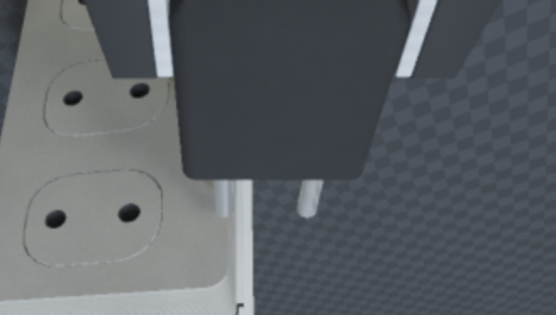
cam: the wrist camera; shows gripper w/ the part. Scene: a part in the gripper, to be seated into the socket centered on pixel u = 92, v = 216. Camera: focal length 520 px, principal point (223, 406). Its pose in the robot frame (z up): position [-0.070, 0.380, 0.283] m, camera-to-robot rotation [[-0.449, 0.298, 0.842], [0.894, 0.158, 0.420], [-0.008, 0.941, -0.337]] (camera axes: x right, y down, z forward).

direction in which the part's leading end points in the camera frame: [0.00, 0.37, 0.93]
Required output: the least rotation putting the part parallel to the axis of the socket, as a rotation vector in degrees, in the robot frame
[-1, 2, 7]
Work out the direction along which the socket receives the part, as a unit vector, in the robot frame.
[0.83, 0.56, 0.00]
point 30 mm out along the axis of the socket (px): (35, 111)
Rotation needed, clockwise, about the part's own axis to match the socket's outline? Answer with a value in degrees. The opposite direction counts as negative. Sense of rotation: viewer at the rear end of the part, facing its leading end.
1
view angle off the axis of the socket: 45 deg
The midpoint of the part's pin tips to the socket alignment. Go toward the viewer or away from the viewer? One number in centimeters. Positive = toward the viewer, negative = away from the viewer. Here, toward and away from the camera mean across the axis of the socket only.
-1.73
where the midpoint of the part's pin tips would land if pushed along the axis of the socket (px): (265, 219)
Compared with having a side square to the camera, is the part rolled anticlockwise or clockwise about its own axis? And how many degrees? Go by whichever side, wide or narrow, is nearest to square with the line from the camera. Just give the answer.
anticlockwise, 6 deg
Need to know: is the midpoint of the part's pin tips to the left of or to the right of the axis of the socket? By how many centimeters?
right, 3.95 cm
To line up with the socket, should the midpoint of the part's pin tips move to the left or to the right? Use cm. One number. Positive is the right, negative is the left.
-3.95
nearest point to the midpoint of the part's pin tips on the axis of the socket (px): (87, 208)
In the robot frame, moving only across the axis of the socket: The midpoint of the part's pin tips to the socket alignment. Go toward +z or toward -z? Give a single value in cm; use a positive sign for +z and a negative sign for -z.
-0.53
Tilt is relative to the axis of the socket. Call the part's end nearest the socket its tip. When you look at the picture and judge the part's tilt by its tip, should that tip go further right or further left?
The tip should go further right.
